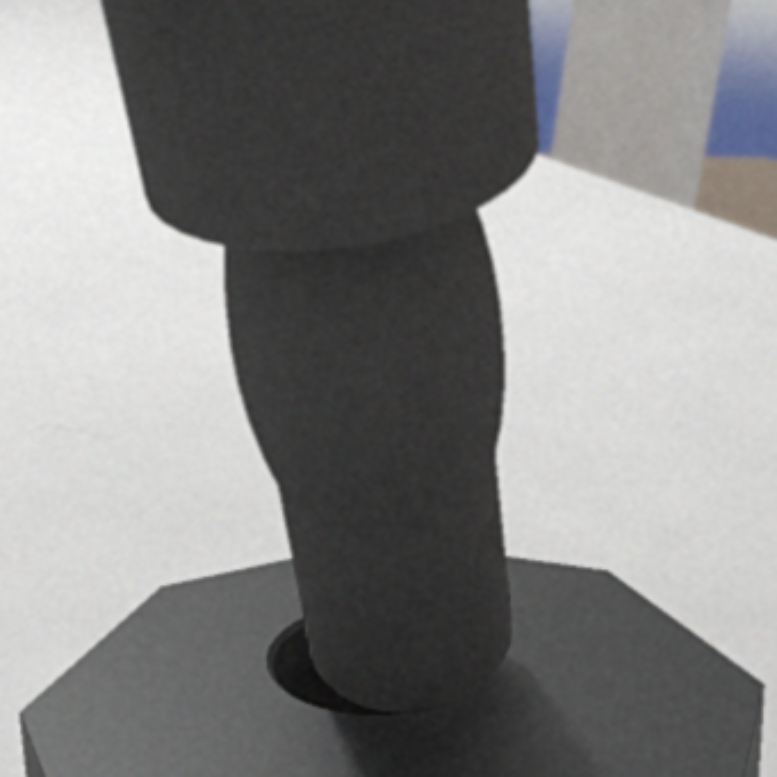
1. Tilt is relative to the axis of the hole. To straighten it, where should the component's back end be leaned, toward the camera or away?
It should be leaned away from the camera.

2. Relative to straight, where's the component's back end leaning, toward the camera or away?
It's leaning toward the camera.

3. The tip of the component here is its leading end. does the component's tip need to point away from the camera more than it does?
no

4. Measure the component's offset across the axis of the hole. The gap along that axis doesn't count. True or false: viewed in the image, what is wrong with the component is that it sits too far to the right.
True

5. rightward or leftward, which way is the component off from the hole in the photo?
rightward

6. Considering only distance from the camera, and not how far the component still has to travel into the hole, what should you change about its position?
Move it farther from the camera

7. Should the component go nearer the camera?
No

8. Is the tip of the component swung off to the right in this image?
Yes.

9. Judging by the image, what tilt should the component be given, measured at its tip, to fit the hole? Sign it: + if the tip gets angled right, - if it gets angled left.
-6°
